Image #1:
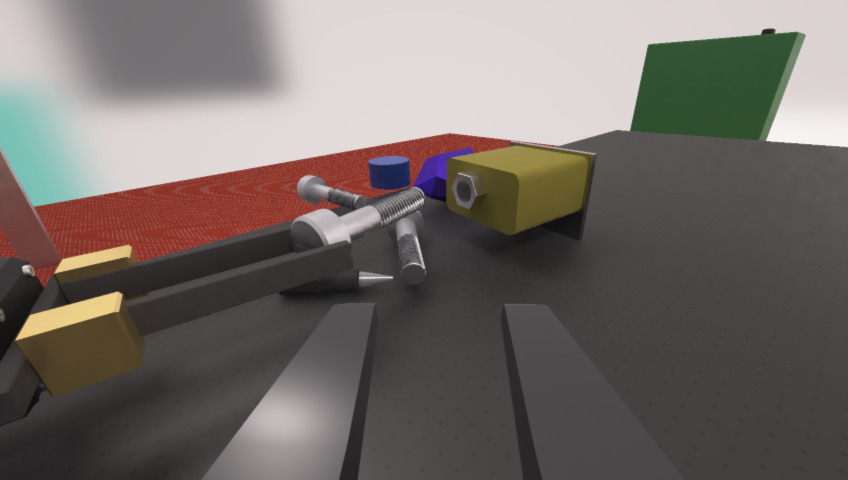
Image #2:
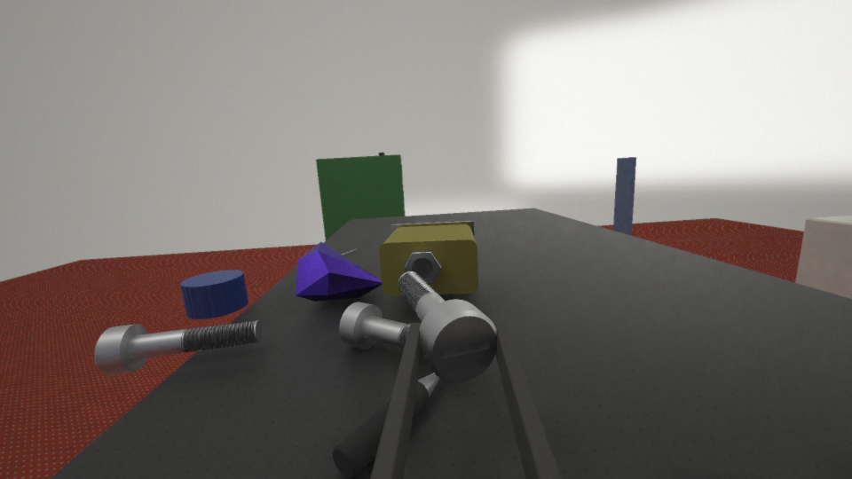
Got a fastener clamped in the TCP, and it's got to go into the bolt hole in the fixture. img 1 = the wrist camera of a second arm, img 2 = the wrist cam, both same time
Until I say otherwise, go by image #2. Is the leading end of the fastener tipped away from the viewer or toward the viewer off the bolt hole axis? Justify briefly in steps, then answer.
Leading end at (409, 282)
50 mm back along its center line: (433, 311)
If it were straight, that would be at (398, 315)
The difference has a component of 12.2 px toward the viewer
At about 1.85 px/mm, that's 12.2 / 1.85 = 6.6 mm
Its back end leans asin(6.6 / 50) = 8° that way, so its leading end points away from the viewer
Answer: away
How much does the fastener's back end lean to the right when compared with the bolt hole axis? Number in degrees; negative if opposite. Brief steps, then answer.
Leading end at (409, 282)
50 mm back along its center line: (433, 311)
If it were straight, that would be at (398, 315)
The difference has a component of 32.6 px to the right
At about 1.99 px/mm, that's 32.6 / 1.99 = 16.4 mm
Its back end leans asin(16.4 / 50) = 19° that way, so its leading end points to the left
Answer: +19
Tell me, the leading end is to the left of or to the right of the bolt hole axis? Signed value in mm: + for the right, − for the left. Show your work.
Leading end at (409, 282), bolt hole at (422, 268)
Gap along the axis ≈ 37.2 mm
Pushed straight in, it lands at (415, 266)
Its miss has a component of 7.3 px to the left
Scale that way ≈ 1.33 px/mm
Offset = 7.3 / 1.33 = 5.5 mm
Answer: -5.5
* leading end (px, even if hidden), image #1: (416, 198)
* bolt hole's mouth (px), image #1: (463, 191)
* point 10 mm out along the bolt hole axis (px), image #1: (452, 194)
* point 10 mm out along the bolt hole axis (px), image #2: (421, 272)
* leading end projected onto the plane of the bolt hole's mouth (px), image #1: (459, 187)
